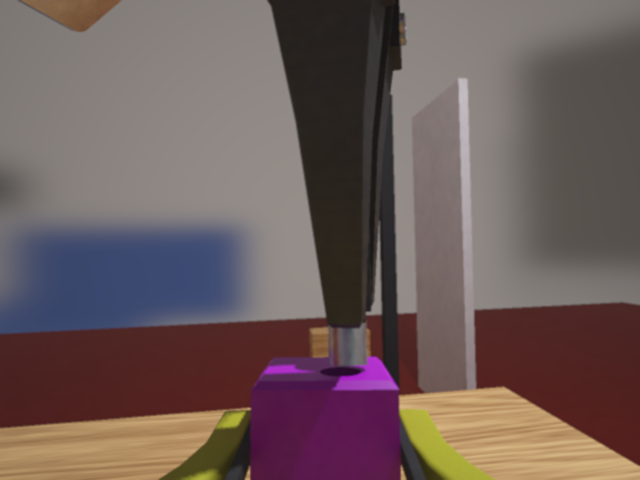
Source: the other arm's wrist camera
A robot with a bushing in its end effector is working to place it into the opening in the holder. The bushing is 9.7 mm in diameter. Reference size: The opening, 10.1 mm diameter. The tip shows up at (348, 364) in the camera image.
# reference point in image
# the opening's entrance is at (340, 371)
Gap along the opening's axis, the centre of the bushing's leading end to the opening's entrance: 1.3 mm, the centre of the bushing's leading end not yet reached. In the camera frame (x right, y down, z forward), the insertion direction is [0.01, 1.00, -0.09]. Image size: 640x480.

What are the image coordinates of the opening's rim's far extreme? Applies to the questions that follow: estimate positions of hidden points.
(340, 367)
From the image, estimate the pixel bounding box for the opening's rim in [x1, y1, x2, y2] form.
[319, 367, 361, 376]
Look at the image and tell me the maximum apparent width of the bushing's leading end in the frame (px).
39 px
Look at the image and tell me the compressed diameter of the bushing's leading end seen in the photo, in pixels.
2 px
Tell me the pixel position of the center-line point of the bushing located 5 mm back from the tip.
(347, 343)
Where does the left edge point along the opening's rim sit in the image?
(319, 371)
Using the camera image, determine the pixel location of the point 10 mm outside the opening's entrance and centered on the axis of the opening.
(339, 329)
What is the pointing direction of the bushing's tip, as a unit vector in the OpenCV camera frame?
[0.01, 0.97, -0.25]
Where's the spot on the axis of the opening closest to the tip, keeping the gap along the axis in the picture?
(340, 366)
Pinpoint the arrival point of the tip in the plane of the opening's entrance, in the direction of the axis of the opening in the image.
(348, 370)
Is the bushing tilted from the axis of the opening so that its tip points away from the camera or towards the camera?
Towards
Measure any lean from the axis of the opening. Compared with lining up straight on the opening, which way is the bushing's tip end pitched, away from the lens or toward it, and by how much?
Toward the lens, 9°
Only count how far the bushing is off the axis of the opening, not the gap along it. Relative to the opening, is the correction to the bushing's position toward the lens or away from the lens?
Toward the lens
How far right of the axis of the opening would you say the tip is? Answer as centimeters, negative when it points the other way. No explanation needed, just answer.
0.19
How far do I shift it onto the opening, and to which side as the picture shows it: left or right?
1.9 mm to the left
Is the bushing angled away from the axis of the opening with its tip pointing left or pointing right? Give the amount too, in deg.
0°
